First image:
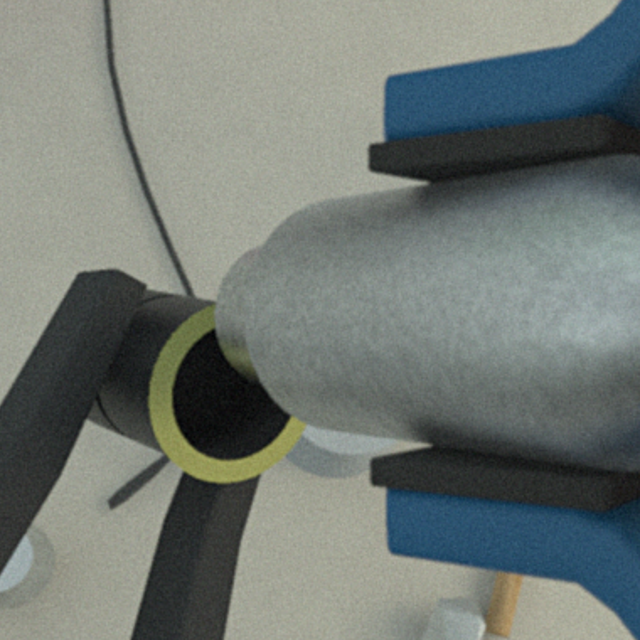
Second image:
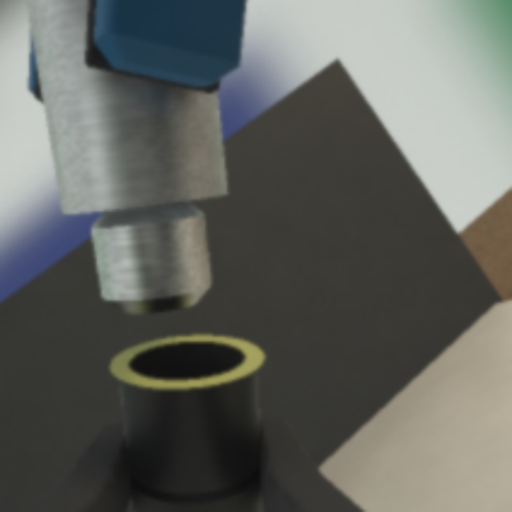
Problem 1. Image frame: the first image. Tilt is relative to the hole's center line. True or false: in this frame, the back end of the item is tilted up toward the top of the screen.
True
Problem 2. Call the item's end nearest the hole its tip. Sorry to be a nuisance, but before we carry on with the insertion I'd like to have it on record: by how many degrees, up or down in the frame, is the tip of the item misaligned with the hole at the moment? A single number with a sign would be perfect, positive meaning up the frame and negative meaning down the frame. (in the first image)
-5.6°
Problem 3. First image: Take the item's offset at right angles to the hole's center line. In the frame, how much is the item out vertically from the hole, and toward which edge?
8.7 mm, toward the top edge
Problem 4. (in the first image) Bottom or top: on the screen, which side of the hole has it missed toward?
top
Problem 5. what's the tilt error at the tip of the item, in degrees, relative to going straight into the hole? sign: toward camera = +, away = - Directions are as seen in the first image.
-2.0°
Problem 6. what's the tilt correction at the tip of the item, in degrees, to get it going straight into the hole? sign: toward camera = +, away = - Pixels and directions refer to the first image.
+2.0°
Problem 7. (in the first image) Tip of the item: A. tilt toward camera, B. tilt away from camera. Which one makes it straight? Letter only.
A
